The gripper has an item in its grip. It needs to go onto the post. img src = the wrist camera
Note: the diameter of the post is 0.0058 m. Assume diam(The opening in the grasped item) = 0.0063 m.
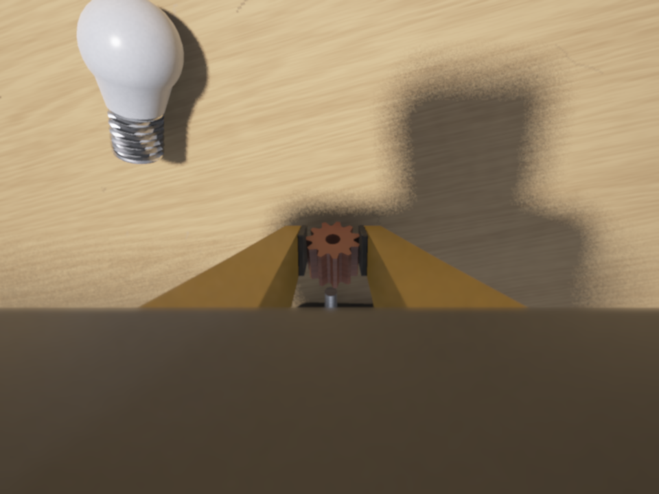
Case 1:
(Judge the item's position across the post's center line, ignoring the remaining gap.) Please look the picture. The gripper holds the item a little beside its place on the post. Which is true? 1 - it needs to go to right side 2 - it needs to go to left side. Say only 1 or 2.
2
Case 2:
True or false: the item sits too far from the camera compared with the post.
True
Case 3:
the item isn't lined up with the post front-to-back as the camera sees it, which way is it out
back, away from the camera
